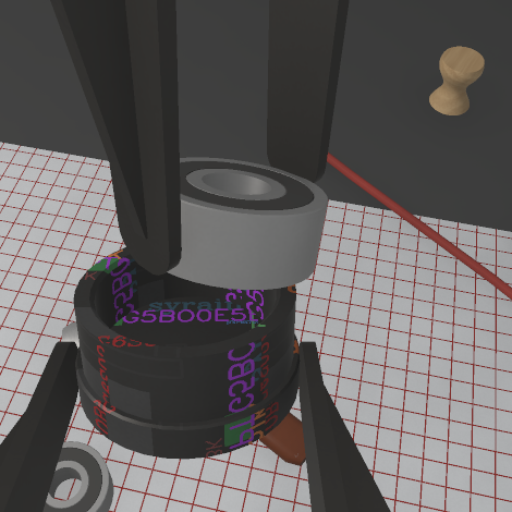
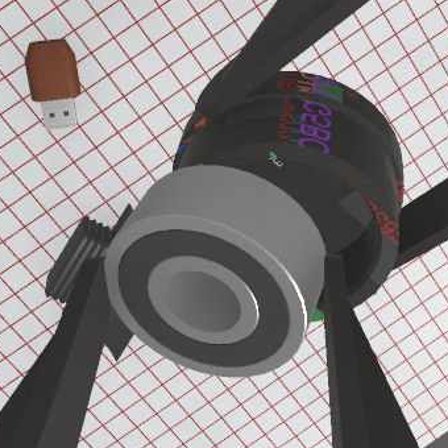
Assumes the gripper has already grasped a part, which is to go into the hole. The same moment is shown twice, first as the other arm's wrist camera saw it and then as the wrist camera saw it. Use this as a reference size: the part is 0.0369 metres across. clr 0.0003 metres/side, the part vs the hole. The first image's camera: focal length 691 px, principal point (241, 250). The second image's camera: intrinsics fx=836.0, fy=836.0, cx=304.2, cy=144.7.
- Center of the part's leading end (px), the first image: (226, 250)
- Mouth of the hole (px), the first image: (185, 288)
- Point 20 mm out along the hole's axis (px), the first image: (181, 200)
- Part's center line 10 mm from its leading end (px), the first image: (233, 204)
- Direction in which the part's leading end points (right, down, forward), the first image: [-0.14, 0.92, 0.37]
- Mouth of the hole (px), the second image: (280, 240)
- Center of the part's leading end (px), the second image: (230, 248)
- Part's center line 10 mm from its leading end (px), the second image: (211, 284)
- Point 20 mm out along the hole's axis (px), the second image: (269, 316)
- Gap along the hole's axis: 6.8 mm
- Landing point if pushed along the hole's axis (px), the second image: (235, 224)
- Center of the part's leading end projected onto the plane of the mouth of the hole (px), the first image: (227, 278)
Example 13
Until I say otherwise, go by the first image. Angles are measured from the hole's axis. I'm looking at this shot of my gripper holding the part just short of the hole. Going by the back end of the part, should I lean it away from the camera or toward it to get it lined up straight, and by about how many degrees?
Toward the camera, 7.4°
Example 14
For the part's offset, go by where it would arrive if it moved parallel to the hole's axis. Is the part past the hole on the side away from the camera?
Yes
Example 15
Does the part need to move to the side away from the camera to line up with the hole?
No
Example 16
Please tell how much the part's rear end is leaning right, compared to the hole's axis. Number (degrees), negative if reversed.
8.5
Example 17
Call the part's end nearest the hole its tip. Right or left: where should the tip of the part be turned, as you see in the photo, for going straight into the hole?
right
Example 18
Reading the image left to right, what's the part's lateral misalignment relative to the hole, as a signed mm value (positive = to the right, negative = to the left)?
+8.7 mm
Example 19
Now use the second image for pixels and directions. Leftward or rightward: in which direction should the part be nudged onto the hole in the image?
Rightward
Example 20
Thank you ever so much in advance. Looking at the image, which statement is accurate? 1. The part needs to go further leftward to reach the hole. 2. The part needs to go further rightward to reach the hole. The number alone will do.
2
